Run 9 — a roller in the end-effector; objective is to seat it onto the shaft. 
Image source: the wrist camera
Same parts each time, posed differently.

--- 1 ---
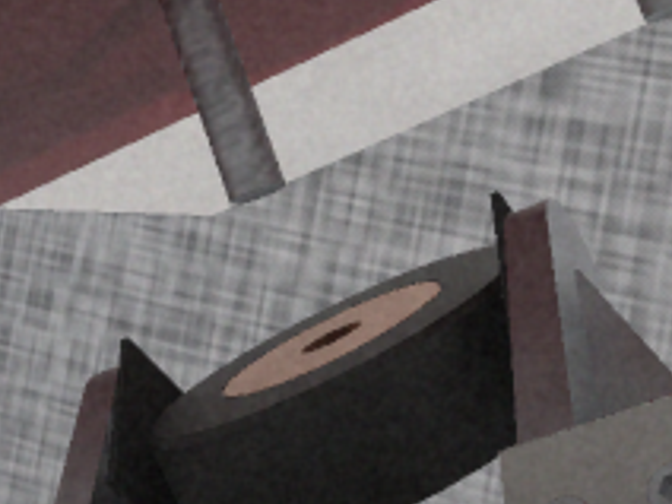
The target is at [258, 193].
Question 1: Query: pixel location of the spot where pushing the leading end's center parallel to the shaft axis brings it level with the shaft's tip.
[277, 189]

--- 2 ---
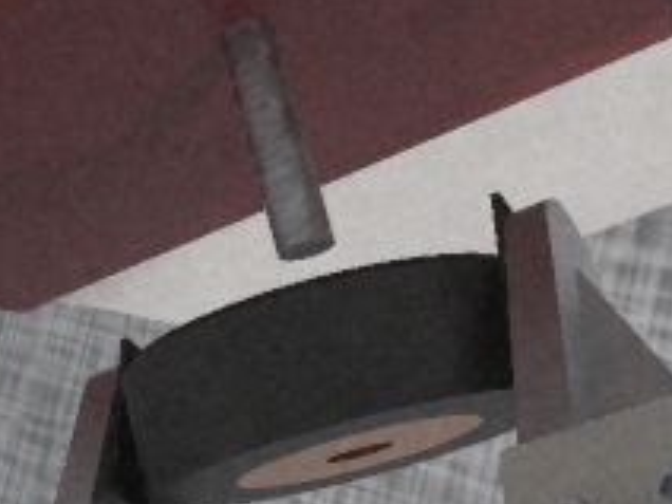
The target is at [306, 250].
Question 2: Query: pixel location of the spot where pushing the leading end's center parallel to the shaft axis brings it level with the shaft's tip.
[304, 250]

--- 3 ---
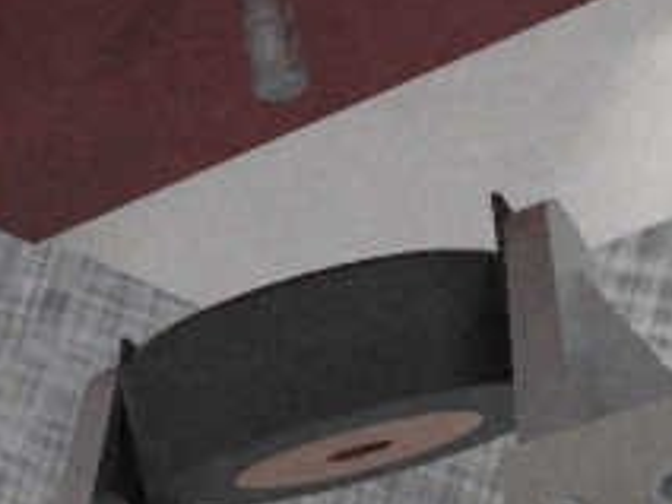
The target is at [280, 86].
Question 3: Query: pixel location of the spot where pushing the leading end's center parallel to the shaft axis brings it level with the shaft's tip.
[271, 78]

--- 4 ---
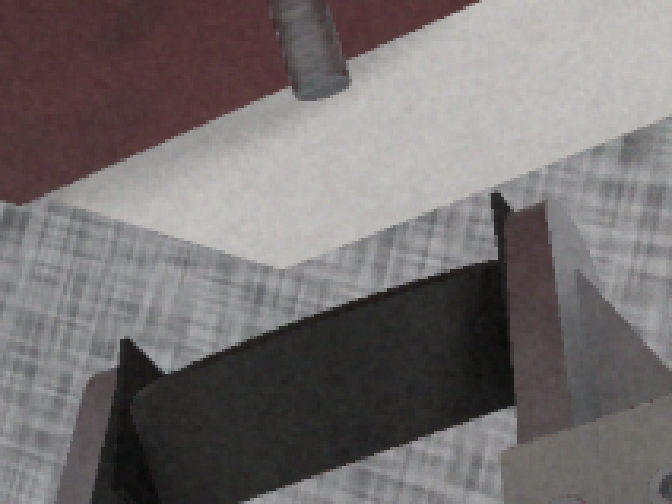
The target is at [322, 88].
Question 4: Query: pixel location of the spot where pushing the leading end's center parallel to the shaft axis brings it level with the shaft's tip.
[268, 120]

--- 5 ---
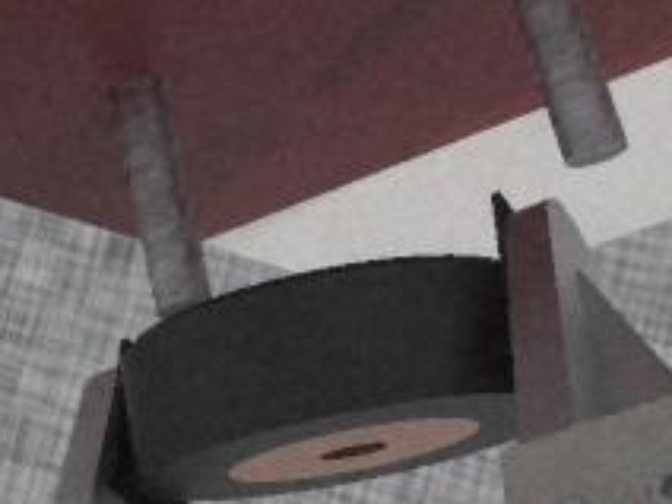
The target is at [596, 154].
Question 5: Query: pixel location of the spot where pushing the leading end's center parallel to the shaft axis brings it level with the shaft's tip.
[313, 268]

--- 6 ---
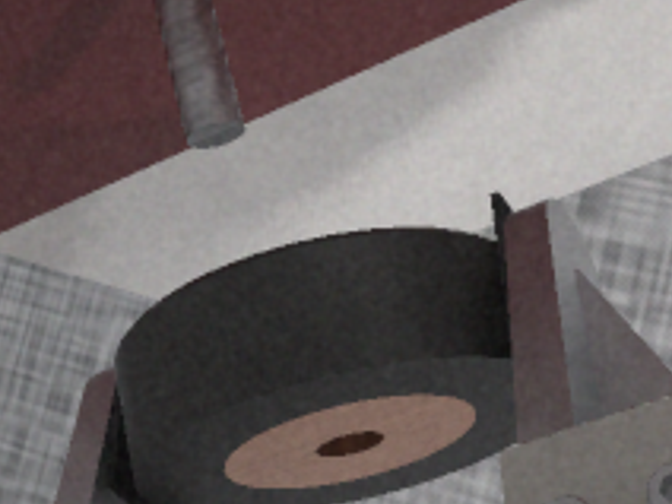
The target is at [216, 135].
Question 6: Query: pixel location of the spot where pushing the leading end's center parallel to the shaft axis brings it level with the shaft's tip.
[275, 149]

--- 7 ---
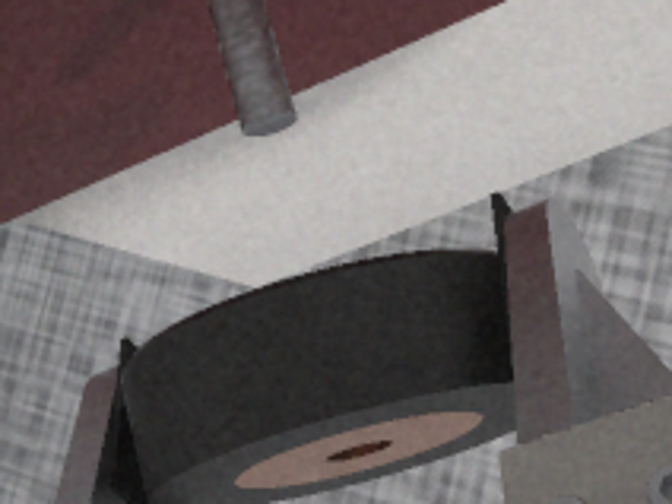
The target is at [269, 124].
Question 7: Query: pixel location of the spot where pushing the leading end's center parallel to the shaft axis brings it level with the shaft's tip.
[269, 124]
